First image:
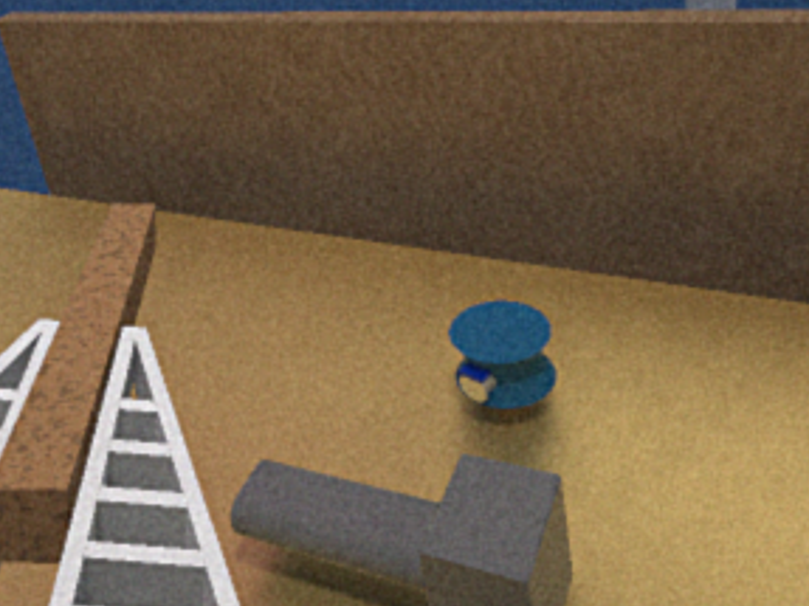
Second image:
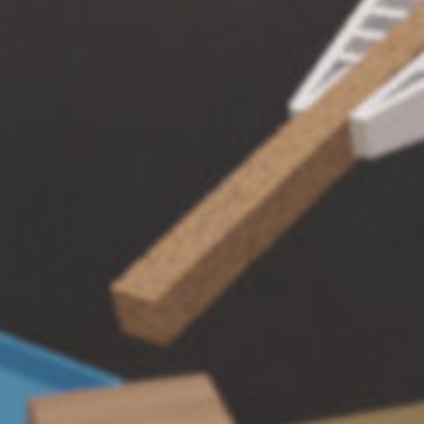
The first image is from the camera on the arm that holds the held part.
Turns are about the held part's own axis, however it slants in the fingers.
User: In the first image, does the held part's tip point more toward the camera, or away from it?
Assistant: away
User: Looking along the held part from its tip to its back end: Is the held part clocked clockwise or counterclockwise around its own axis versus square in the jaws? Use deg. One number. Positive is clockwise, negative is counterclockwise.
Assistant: 5
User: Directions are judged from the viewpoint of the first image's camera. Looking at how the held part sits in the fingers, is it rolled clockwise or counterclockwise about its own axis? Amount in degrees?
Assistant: counterclockwise, 5°
